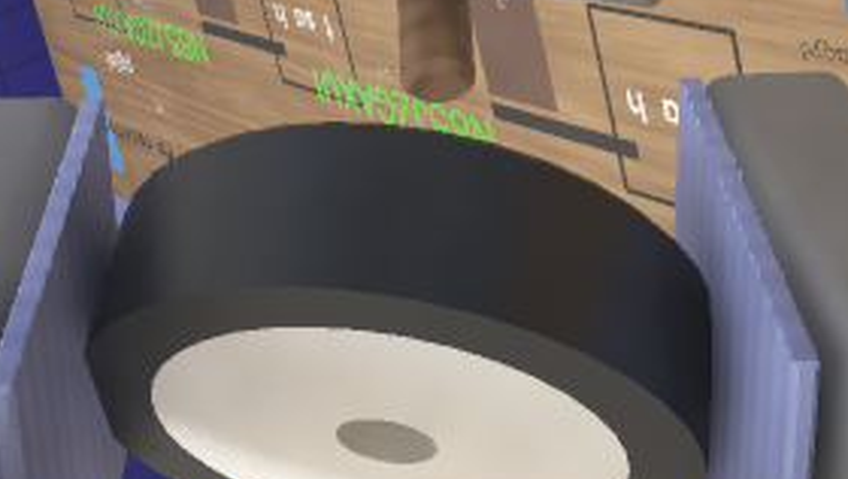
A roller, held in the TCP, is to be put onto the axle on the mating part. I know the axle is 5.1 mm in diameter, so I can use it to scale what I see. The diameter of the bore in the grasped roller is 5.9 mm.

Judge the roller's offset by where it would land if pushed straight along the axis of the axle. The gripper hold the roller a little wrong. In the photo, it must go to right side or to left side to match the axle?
Right side
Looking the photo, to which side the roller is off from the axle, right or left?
Left
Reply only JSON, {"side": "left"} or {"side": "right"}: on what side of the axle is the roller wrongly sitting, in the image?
{"side": "left"}
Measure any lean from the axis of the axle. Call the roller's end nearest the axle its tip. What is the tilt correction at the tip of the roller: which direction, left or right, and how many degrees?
Left, 11°
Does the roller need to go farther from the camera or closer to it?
Farther from the camera, by 1.8 mm.
